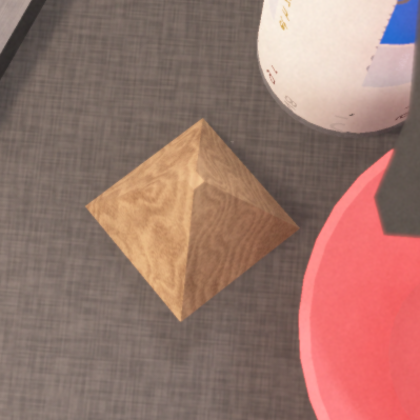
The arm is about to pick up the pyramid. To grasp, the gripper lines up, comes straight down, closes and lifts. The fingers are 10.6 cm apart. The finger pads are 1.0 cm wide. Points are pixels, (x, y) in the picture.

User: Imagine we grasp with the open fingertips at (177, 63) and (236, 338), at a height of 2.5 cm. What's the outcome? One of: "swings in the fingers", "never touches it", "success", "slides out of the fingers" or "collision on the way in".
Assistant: slides out of the fingers
